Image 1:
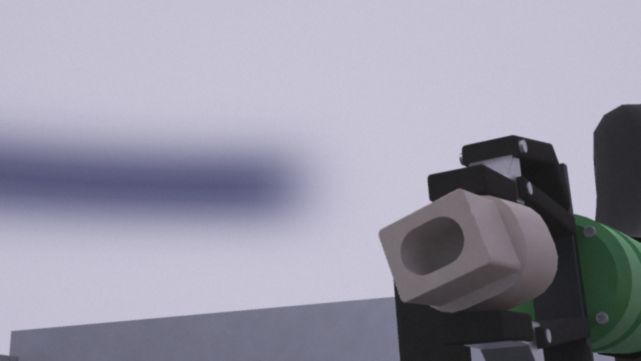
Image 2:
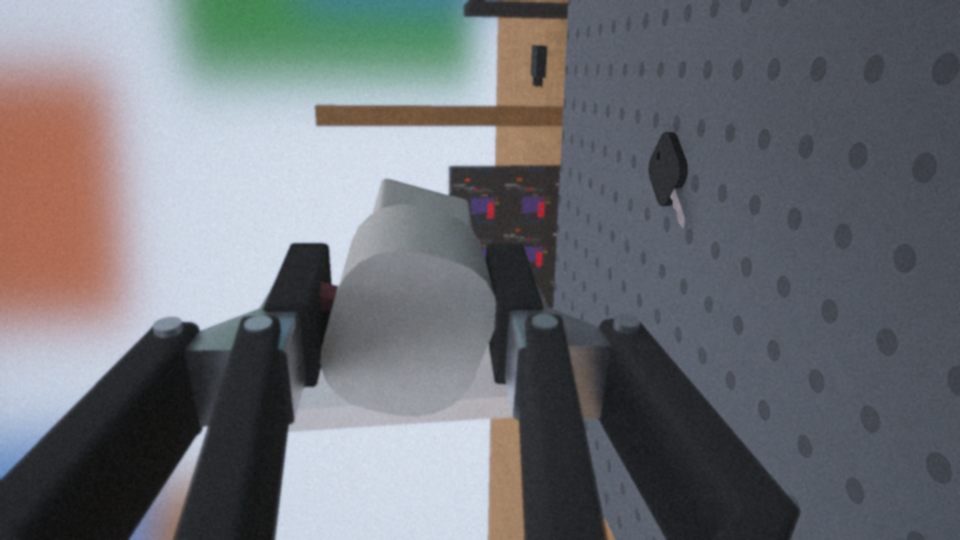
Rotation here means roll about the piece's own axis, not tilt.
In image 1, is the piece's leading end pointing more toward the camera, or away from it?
Toward
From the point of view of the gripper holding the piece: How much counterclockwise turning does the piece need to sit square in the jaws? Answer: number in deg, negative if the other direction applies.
16
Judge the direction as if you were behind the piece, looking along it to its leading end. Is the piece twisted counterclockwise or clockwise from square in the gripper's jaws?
Clockwise
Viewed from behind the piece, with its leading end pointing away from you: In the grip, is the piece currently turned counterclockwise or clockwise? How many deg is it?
16° clockwise
